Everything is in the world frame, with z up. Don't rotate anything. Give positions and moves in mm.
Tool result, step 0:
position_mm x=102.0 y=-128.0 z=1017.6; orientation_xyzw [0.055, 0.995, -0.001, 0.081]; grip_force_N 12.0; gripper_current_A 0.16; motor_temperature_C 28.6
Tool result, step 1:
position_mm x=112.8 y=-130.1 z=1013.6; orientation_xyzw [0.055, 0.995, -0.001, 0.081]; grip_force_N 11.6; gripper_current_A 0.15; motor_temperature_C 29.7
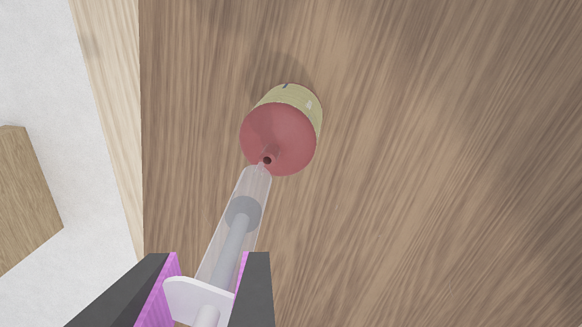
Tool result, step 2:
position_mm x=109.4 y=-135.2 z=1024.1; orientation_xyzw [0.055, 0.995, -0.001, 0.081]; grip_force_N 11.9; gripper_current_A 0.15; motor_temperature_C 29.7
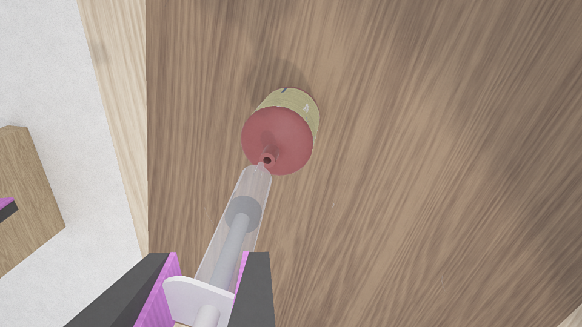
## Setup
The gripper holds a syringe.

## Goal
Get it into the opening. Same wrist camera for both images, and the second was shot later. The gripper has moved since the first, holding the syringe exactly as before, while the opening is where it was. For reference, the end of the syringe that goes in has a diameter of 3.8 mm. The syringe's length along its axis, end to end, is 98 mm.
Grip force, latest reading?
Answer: 11.9 N

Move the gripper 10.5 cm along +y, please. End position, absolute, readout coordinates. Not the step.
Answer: x=109.4 y=-30.2 z=1024.1
